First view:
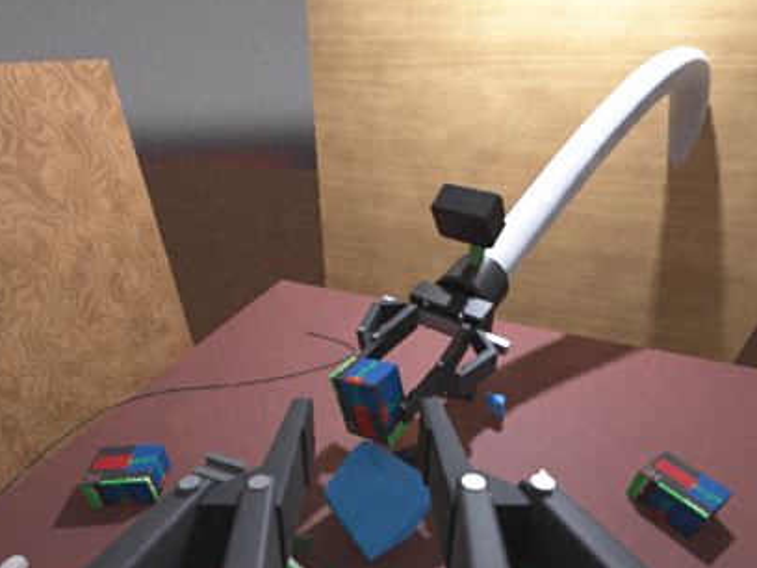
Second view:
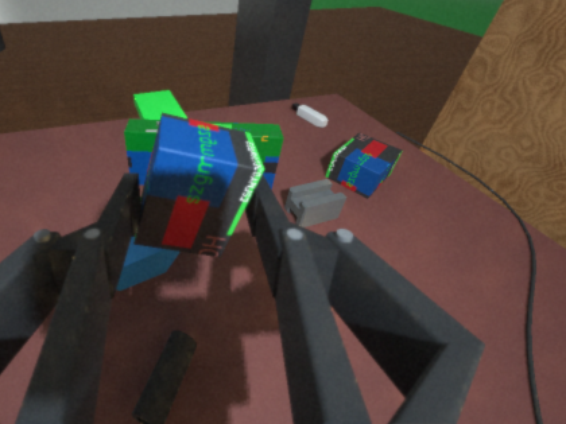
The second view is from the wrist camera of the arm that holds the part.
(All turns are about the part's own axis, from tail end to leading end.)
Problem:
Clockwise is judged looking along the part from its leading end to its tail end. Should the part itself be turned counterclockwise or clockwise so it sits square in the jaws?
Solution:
Clockwise
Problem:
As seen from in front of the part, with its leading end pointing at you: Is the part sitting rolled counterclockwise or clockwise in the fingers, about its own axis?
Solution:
Counterclockwise
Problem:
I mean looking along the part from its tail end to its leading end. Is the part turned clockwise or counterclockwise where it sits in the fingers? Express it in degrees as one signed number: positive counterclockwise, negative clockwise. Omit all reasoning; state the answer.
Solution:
-16
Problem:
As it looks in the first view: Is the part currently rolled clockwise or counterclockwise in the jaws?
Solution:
Counterclockwise
